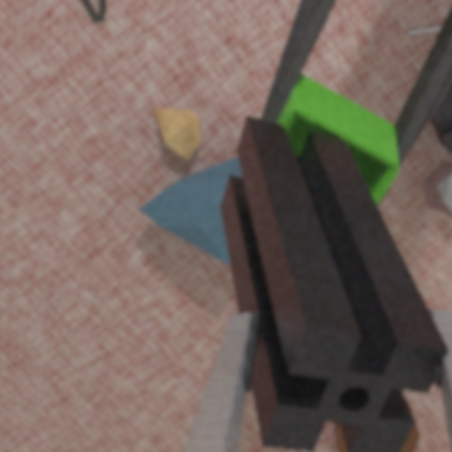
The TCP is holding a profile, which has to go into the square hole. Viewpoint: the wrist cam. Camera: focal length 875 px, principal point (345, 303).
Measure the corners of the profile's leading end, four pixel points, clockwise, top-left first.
(246, 115), (344, 139), (313, 226), (219, 207)

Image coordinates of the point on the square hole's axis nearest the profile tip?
(317, 192)

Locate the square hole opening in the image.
(318, 187)

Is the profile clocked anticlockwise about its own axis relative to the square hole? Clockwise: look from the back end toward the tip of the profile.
Yes

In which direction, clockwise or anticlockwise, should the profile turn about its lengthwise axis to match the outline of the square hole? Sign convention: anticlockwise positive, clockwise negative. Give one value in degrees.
-11

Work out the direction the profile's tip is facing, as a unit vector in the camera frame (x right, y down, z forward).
[-0.20, -0.55, 0.81]

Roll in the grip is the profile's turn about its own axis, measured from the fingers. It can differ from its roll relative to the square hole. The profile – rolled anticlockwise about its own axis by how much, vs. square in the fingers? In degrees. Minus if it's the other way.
-20

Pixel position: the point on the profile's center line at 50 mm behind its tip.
(309, 258)

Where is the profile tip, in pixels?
(281, 173)

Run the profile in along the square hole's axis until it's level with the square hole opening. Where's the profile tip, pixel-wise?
(282, 168)

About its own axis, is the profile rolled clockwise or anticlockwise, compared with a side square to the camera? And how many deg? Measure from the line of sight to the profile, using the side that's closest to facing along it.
Clockwise, 33°

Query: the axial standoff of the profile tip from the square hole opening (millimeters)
4 mm

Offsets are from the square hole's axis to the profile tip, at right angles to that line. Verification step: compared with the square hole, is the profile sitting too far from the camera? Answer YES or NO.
NO

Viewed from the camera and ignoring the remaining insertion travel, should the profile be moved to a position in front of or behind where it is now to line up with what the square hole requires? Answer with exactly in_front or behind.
behind

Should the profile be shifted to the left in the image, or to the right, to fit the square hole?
It should be shifted to the right.

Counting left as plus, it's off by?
11 mm

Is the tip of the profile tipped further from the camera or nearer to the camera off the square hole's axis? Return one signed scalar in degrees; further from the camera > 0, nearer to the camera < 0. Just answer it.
-1

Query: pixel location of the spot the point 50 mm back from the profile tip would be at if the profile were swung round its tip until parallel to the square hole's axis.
(268, 253)

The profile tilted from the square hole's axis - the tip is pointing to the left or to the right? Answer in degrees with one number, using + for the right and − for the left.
-12
